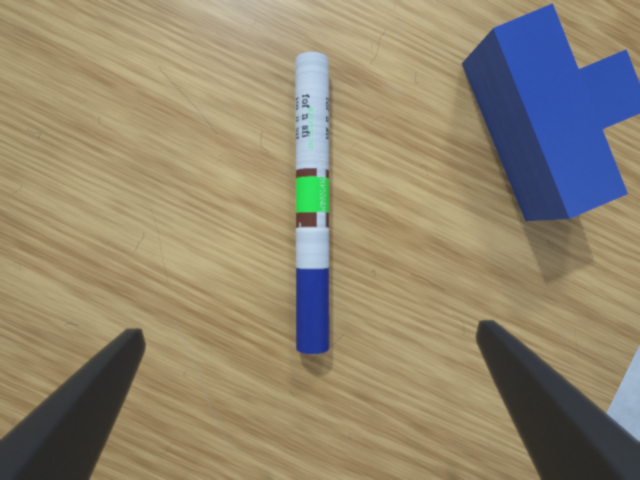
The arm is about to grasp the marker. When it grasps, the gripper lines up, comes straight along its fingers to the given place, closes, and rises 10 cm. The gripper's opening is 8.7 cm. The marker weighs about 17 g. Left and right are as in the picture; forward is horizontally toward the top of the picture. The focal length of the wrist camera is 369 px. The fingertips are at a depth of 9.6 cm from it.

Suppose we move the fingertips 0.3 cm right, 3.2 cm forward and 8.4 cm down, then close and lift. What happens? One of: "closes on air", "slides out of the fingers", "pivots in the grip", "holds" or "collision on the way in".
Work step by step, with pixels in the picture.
Open fingertips: (228, 221) and (407, 218)
Their height above the table: 0.8 cm
Way in: clear.
The fingers overlap it by 1.0 cm from their tips.
Width at the pads: 1.5 cm
Once gripped, the pads press on it head-on.
Weight: about 17 g
Center of mass: (312, 206)
The pads can hold that.
Answer: holds

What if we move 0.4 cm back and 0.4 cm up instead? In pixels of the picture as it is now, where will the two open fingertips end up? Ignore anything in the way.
(135, 356) and (483, 347)

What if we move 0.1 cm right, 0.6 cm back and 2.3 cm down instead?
(179, 336) and (448, 330)

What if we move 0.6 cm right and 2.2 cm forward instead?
(166, 252) and (500, 245)

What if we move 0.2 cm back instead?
(144, 343) and (477, 335)

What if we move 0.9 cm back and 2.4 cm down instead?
(177, 344) and (444, 338)

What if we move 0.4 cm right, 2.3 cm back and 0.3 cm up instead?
(153, 430) and (495, 420)
